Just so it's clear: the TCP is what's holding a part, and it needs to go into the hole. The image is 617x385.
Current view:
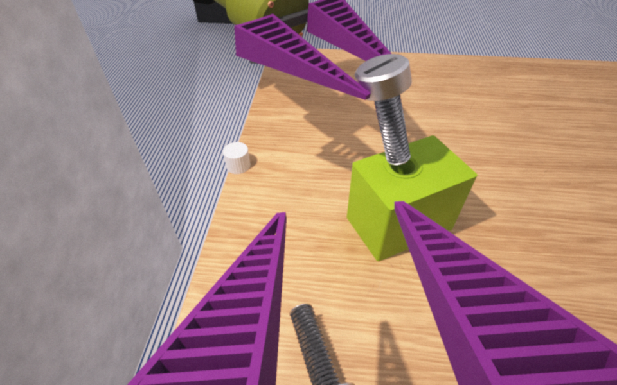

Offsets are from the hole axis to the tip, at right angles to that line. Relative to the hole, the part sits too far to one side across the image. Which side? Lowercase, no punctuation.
left

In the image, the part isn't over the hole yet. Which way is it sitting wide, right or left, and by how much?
Left, 4.9 mm

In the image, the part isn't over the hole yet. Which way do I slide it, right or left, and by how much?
Right, 4.9 mm

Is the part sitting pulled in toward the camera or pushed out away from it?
Pulled in toward the camera, 10.5 mm.

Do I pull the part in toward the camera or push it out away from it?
Push it out away from the camera, 10.5 mm.

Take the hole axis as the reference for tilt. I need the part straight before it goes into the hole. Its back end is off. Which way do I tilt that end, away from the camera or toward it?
Toward the camera.

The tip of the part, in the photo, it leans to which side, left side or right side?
right

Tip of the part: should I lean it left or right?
Left.
